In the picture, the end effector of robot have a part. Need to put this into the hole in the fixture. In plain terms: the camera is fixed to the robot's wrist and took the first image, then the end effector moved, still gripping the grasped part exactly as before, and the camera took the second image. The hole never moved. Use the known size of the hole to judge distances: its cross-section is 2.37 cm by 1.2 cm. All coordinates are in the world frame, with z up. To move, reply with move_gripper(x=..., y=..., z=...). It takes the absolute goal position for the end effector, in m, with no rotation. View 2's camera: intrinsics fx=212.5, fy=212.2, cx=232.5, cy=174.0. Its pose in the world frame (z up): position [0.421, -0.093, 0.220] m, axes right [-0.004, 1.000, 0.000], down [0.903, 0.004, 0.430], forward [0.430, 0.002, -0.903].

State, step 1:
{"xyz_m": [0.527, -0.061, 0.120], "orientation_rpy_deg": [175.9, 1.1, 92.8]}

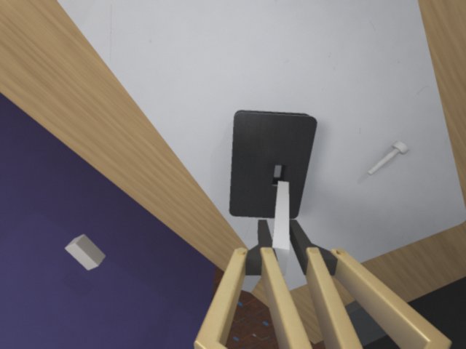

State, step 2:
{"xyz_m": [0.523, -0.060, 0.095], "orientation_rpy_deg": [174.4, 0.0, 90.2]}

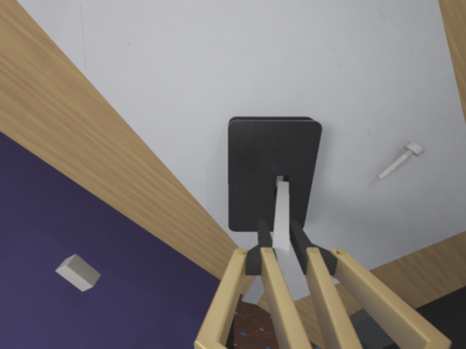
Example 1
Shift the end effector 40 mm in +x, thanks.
move_gripper(x=0.563, y=-0.060, z=0.095)

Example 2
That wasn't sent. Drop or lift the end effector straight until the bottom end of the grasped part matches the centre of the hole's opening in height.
move_gripper(x=0.523, y=-0.060, z=0.087)

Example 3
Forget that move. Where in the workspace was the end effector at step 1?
[0.527, -0.061, 0.120]

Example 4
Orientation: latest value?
[174.4, 0.0, 90.2]
